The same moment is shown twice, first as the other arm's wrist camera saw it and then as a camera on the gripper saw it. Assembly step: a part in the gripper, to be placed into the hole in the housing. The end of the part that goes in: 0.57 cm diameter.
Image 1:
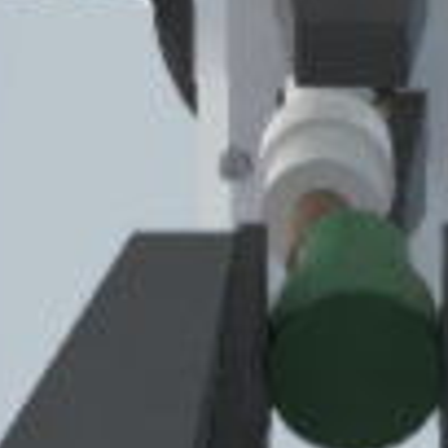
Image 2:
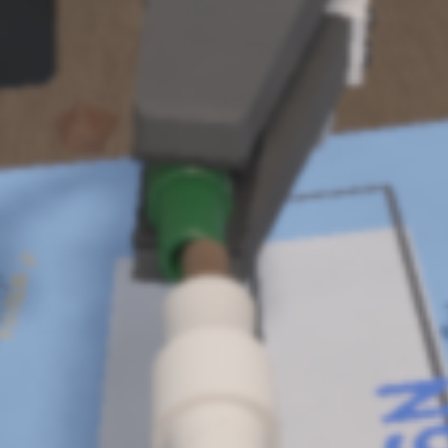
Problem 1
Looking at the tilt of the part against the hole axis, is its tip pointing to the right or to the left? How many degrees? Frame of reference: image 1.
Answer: 0.0°

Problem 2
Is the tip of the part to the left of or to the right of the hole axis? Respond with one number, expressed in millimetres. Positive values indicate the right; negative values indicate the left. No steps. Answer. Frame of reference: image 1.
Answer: -2.8

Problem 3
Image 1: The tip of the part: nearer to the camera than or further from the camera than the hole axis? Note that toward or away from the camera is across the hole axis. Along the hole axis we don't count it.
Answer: further

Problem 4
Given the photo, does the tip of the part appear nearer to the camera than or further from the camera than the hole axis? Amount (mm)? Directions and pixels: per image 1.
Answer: 1.6 mm further

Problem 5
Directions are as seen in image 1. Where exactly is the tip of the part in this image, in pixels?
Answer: (319, 265)

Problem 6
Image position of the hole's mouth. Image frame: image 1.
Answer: (354, 261)

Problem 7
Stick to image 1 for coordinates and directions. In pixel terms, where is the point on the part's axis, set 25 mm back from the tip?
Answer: (324, 185)

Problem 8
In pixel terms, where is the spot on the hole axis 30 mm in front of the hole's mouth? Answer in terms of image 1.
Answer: (354, 166)

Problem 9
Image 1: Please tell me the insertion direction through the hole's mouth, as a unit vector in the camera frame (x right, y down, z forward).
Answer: [0.00, 0.28, -0.96]

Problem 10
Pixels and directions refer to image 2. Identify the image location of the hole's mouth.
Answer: (192, 261)

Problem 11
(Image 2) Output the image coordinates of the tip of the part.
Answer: (205, 257)

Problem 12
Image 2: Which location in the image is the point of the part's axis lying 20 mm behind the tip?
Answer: (210, 347)

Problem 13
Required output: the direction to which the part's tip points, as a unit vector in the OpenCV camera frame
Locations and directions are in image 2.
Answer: [0.01, -0.30, 0.95]

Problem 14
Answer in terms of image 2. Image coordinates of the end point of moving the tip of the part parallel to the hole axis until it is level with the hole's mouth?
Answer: (204, 243)

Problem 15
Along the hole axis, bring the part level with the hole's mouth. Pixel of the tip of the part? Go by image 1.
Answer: (318, 279)

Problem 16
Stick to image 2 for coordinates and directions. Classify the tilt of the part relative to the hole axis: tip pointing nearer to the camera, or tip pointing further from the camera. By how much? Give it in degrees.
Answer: 0.0°

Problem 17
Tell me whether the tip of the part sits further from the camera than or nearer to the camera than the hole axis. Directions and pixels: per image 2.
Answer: nearer

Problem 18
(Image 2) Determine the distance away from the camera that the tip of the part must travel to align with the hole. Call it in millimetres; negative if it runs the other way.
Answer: 2.7
